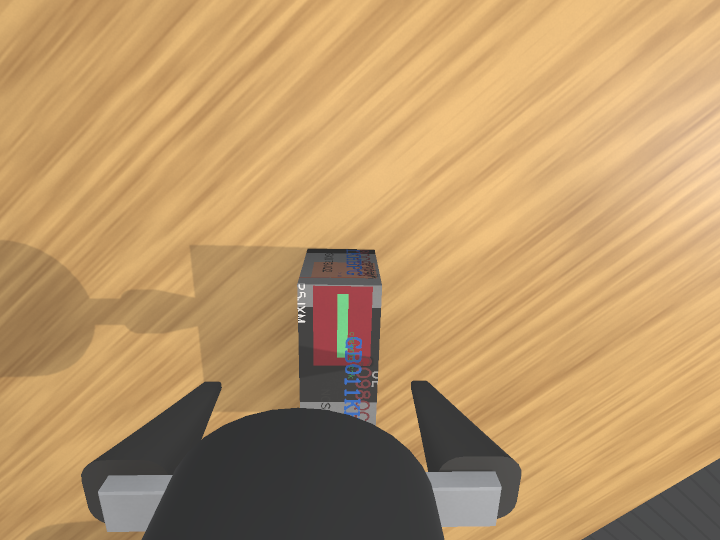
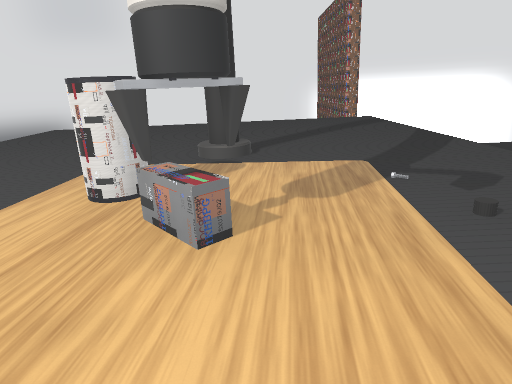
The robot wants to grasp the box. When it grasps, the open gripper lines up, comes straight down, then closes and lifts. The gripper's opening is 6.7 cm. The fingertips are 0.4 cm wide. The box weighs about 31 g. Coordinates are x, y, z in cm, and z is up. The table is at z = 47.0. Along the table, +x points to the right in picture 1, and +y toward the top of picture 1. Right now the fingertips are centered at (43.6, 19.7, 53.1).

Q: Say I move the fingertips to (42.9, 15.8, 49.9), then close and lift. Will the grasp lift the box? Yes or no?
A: Yes

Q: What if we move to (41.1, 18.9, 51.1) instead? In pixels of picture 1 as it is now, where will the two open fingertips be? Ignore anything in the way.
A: (174, 374) and (341, 373)

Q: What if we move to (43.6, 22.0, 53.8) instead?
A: (209, 337) and (416, 336)
